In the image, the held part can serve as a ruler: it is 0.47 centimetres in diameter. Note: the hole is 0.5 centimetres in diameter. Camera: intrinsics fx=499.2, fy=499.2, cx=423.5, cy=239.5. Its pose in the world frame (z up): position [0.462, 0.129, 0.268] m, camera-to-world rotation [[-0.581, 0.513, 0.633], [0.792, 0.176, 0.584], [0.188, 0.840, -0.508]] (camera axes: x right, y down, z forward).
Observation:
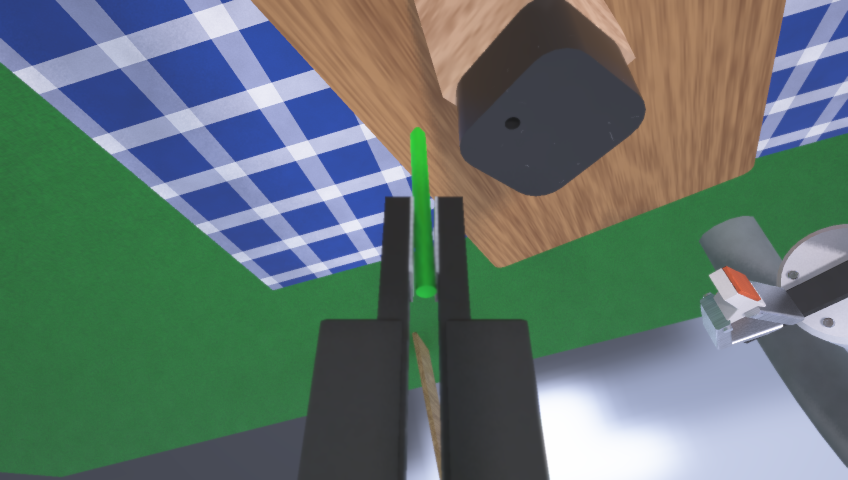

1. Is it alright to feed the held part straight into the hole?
Not yet. Swing the held part's tail end 3° to the left and 2° away from the viewer, pivoting on its tip. Shift the held part 30.0 mm to the right and 7.9 mm away from the viewer. Then slide it straight in.

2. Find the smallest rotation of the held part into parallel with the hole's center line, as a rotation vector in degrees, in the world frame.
[0, 3, 1]

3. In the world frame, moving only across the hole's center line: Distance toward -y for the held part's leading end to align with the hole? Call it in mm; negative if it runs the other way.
-26.5

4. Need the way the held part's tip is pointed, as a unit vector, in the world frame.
[0.06, 0.23, -0.97]

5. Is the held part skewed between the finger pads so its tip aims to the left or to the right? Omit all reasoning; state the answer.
left

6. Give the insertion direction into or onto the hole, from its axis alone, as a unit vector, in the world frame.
[0.00, 0.23, -0.97]
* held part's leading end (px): (417, 130)
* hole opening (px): (512, 123)
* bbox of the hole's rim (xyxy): [504, 117, 520, 129]
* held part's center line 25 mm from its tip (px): (420, 184)
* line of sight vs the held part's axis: 36°
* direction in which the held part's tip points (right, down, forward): [-0.04, -0.75, 0.66]
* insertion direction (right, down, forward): [0.00, -0.78, 0.63]
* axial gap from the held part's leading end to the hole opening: 8.2 mm
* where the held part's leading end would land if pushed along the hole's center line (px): (417, 113)
